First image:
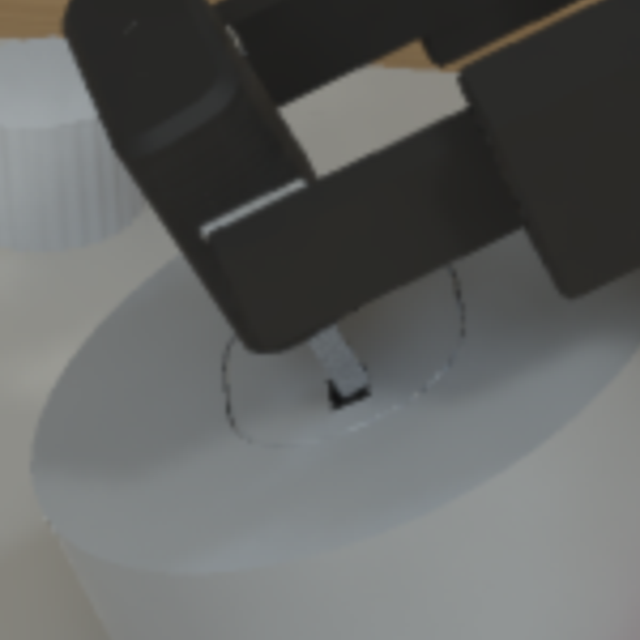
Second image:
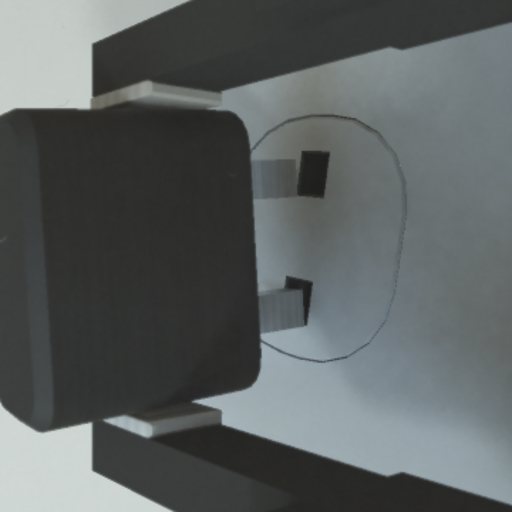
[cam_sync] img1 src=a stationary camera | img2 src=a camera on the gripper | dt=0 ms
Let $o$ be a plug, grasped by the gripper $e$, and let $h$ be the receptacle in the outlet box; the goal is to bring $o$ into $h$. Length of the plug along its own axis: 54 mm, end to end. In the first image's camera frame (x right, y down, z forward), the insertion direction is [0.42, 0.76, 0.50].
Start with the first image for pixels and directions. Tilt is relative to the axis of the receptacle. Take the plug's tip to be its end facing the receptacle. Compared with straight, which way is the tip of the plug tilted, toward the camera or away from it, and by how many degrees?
Away from the camera, 4°
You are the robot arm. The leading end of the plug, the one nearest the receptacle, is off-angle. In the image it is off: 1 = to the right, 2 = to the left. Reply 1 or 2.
1
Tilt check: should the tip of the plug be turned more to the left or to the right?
left
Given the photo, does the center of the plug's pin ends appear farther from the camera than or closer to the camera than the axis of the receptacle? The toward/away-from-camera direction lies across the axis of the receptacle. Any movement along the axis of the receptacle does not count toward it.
Closer
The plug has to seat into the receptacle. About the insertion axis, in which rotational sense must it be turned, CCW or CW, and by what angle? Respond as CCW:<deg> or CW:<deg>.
CW:8
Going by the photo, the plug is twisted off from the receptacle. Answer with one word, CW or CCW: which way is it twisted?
CCW
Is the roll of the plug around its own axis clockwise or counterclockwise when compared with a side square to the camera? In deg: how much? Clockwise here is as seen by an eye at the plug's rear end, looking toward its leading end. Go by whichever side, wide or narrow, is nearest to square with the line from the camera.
Clockwise, 4°
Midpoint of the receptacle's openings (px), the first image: (342, 345)
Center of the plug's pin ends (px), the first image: (333, 337)
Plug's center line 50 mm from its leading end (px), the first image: (154, 61)
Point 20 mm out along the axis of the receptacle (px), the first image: (284, 225)
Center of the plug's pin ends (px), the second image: (292, 242)
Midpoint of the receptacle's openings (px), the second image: (304, 238)
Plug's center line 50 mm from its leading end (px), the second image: (28, 269)
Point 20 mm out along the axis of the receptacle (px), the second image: (221, 237)
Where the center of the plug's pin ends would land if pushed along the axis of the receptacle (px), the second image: (301, 242)
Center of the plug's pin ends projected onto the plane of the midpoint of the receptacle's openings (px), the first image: (339, 350)
